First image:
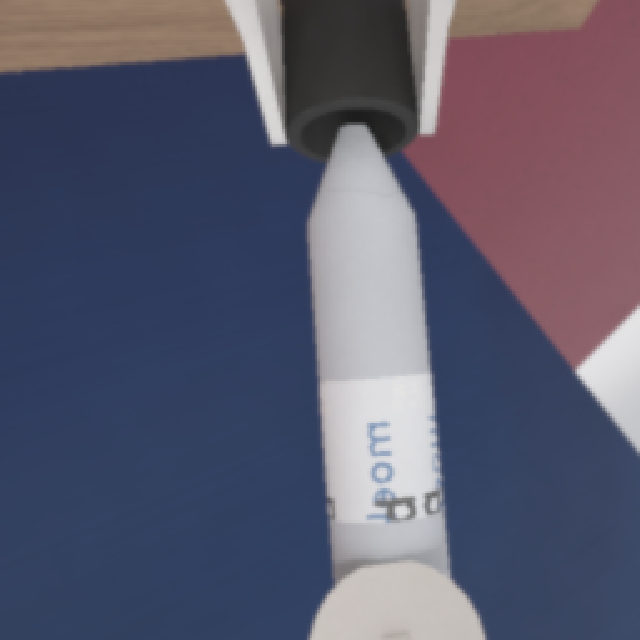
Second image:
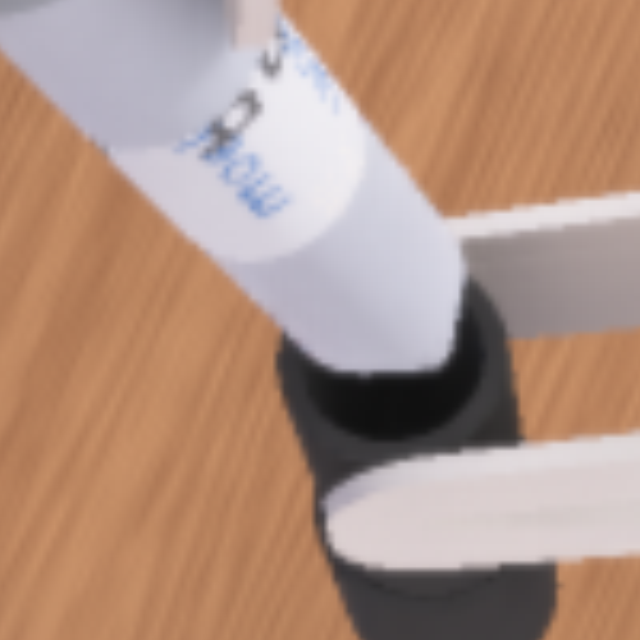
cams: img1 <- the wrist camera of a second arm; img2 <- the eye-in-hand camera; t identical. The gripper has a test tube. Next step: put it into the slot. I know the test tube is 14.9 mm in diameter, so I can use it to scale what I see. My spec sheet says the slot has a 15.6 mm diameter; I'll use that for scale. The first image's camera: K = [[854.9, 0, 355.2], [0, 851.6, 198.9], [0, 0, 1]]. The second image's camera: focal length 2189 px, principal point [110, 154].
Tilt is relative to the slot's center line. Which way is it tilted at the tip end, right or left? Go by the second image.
right
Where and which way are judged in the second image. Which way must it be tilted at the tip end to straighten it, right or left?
left
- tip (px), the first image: [353, 127]
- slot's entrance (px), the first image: [353, 135]
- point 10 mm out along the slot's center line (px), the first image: [358, 197]
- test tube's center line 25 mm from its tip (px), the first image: [368, 303]
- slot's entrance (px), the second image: [391, 355]
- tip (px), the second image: [429, 348]
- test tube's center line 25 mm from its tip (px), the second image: [317, 222]
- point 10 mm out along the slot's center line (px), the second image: [377, 302]
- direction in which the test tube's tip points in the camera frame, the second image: [0.45, 0.44, 0.78]
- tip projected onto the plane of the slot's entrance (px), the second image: [430, 351]
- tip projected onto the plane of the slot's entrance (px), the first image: [353, 124]
